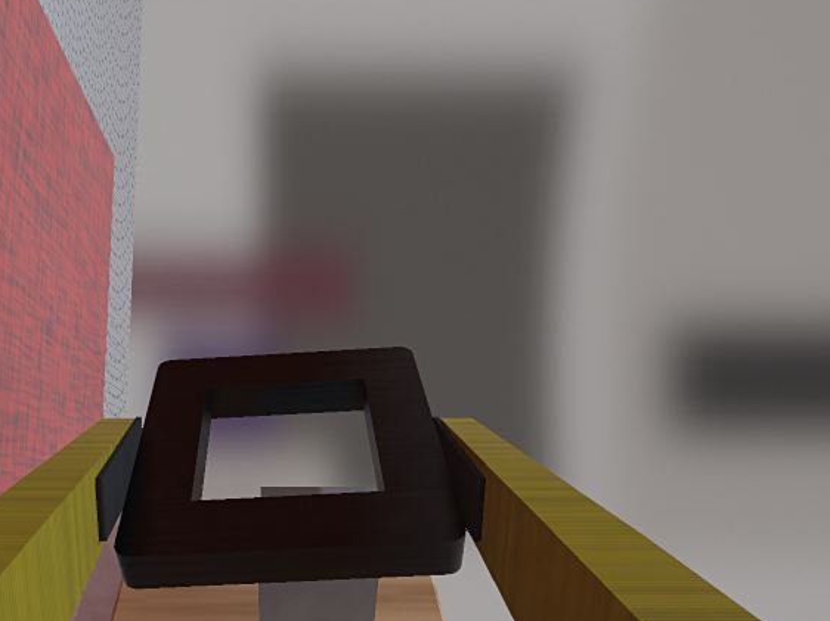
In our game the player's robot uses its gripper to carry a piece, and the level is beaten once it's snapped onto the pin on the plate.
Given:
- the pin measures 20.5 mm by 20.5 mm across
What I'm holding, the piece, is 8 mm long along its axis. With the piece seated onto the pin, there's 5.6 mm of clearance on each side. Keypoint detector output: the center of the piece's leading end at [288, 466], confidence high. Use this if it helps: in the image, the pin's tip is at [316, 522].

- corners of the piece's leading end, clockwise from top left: [165, 390], [408, 376], [465, 575], [121, 591]
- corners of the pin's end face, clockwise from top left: [260, 486], [366, 487], [380, 563], [258, 563]
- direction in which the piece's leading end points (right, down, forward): [0.07, 0.82, 0.57]
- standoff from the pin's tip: 5 mm
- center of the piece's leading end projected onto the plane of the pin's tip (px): [288, 489]
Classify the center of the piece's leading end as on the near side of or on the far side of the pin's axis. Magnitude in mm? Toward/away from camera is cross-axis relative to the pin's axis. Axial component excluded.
far side, 9 mm
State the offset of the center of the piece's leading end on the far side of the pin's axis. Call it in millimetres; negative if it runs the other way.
+9
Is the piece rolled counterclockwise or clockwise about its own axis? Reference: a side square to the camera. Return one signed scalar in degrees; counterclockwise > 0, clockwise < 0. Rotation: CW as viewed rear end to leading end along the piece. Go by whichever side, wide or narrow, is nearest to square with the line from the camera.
-2
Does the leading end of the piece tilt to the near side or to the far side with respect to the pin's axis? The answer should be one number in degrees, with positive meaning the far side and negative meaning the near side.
+6
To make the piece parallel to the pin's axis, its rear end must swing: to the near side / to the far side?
far side
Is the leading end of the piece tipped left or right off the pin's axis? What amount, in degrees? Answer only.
right, 4°
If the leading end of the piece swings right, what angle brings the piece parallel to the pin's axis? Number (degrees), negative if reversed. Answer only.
-4
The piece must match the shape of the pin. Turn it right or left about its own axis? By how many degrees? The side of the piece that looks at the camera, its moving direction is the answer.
0°
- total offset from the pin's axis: 11 mm
